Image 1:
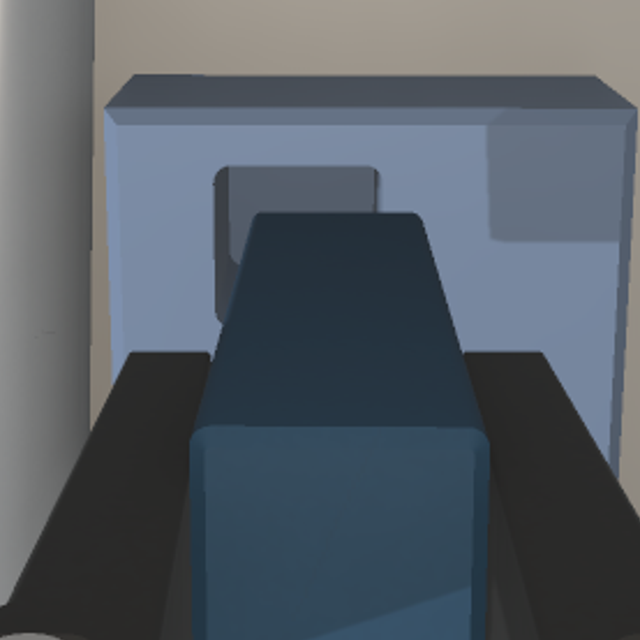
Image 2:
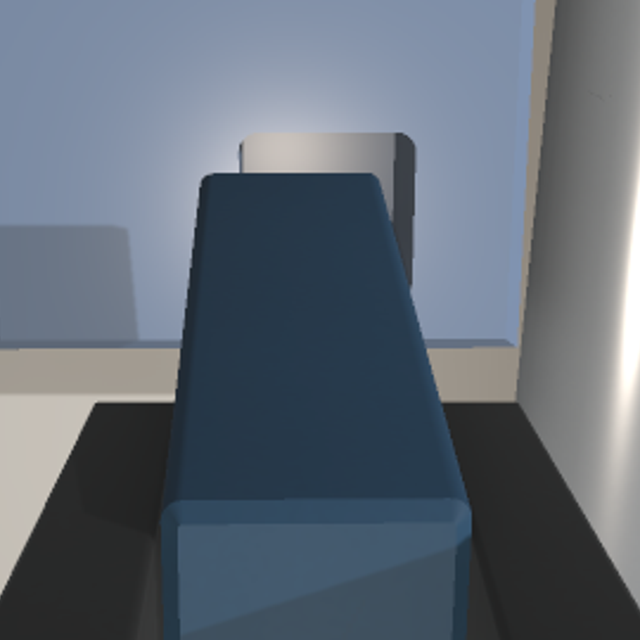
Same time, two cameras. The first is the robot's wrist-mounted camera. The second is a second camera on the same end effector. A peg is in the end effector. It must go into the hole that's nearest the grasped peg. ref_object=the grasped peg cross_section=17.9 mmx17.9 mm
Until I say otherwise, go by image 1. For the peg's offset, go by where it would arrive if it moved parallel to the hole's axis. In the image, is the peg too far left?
No
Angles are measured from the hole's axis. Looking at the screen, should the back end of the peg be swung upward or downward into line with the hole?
downward
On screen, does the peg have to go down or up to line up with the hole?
Up
